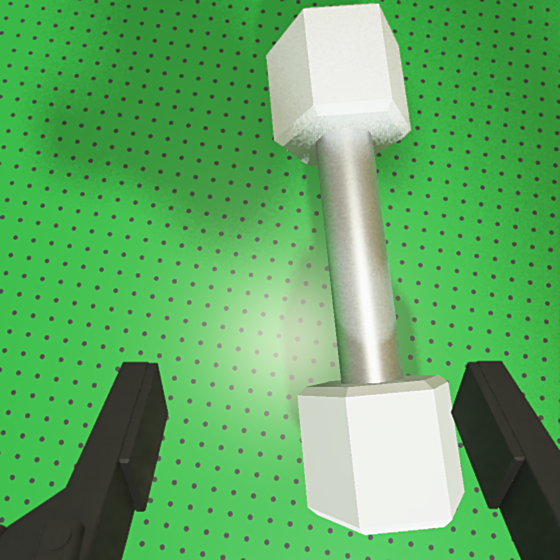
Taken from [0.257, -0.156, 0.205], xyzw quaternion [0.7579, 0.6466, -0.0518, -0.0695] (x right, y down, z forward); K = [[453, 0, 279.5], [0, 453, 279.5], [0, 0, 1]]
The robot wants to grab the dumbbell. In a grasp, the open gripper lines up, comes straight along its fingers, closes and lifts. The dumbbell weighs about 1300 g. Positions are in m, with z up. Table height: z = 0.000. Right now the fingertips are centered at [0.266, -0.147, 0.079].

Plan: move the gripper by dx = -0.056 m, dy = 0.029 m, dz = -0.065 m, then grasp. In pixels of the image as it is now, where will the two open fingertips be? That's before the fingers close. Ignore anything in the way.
[252, 237] and [435, 237]

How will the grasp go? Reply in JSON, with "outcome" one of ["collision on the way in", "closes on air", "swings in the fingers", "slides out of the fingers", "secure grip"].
{"outcome": "secure grip"}

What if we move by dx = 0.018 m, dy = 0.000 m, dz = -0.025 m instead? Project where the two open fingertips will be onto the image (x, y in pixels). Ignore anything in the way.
[189, 439] and [439, 438]

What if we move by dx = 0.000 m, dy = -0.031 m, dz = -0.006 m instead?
[60, 404] and [343, 403]
